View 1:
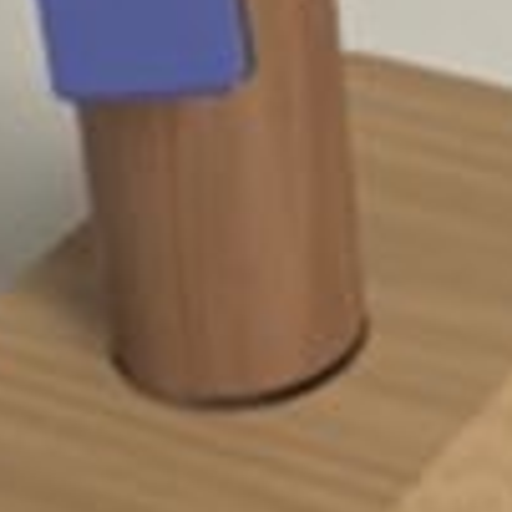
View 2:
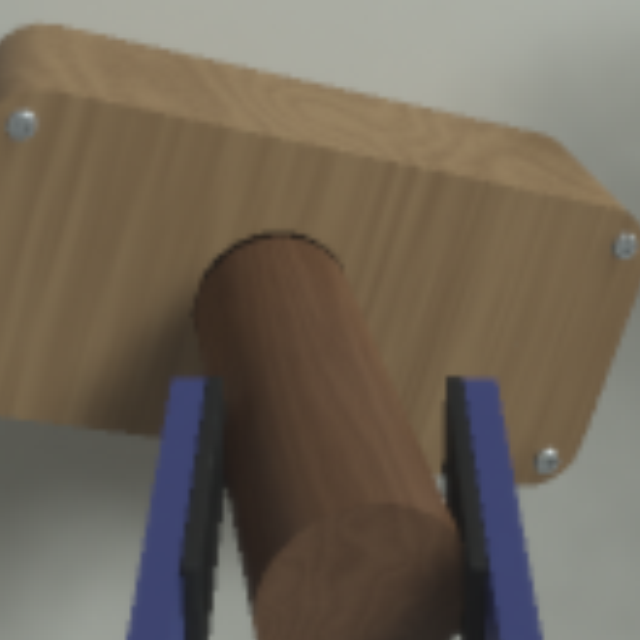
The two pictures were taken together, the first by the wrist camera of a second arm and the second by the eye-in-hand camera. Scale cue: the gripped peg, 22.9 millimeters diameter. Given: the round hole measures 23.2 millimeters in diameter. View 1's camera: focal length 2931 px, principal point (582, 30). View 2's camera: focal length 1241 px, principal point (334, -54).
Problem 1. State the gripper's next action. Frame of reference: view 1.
It's lined up and straight, so guide it straight in.
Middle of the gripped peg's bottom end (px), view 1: (237, 318)
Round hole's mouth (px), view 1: (239, 333)
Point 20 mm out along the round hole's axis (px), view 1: (216, 143)
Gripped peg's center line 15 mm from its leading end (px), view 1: (220, 175)
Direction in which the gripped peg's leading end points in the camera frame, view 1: [0.04, 0.87, 0.50]
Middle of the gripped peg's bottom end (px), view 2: (273, 310)
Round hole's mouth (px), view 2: (271, 304)
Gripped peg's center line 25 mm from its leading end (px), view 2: (306, 413)
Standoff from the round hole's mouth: 0.0017 m
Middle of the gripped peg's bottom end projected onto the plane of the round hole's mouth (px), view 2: (271, 304)
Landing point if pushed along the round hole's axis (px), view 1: (239, 333)
